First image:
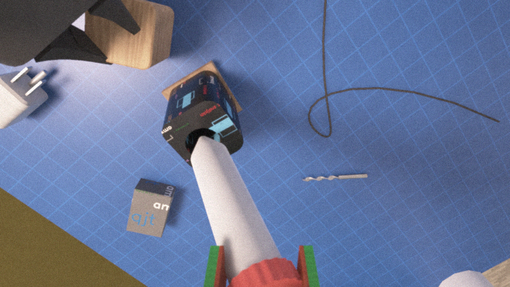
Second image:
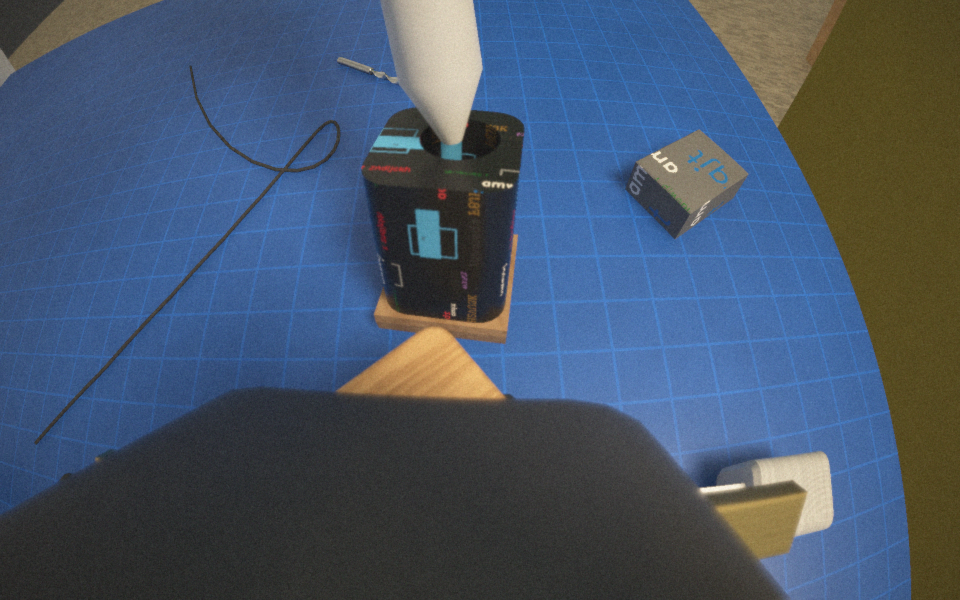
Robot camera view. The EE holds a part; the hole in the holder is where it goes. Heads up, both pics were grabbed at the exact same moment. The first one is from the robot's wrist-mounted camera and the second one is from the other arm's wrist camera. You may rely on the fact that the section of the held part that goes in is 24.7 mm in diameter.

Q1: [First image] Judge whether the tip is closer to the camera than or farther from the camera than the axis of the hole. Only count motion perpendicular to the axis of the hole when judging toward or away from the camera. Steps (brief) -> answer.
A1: The first image: tip at (202, 139), hole at (203, 143)
The second image: tip at (452, 140), hole at (459, 137)
Let g be the gap along the axis, d the offset away from the first image's camera, and s the offset to the right in the first image
s ≈ -0.4 mm
In the first image it looks -2.8 mm out along the axis: 0.55 g + 0.83 d = -2.8
In the second image it looks -0.9 mm out along the axis: 0.86 g + 0.37 d + 0.35 s = -0.9
Solving: g = 0.8 mm, d = -3.9 mm
So: closer
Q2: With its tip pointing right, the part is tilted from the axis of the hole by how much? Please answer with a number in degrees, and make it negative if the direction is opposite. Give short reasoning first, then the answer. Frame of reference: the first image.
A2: Tip at (202, 139)
50 mm back along its center line: (220, 184)
If it were straight, that would be at (203, 186)
The difference has a component of 17.6 px right
At about 1.75 px/mm, that's 17.6 / 1.75 = 10.1 mm
Its back end leans asin(10.1 / 50) = 12° that way, so its tip points left
So: -12
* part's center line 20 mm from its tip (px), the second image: (441, 81)
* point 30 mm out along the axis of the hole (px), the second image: (460, 50)
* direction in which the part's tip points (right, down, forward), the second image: [0.13, 0.70, 0.70]
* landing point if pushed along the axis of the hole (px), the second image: (452, 142)
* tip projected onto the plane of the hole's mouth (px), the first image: (202, 139)
